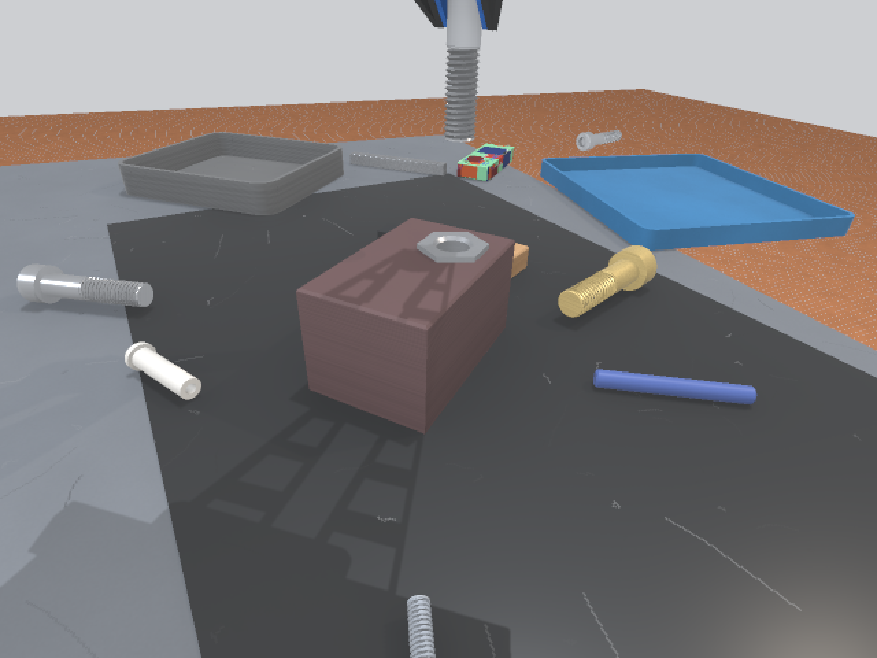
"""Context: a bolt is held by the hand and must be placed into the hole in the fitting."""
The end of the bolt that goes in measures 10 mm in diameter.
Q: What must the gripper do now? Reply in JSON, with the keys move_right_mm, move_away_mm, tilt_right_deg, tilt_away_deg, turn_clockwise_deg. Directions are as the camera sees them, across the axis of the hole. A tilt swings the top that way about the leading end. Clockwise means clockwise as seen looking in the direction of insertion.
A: {"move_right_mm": -0.4, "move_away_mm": 0.0, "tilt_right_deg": 0, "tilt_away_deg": 0, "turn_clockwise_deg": 0}
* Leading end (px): (459, 138)
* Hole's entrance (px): (453, 243)
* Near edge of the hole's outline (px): (452, 250)
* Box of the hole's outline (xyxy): [436, 237, 469, 250]
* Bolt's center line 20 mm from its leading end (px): (462, 66)
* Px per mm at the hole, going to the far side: 1.2
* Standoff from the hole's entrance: 35 mm
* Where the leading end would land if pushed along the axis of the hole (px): (454, 243)
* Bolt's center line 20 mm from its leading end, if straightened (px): (462, 66)
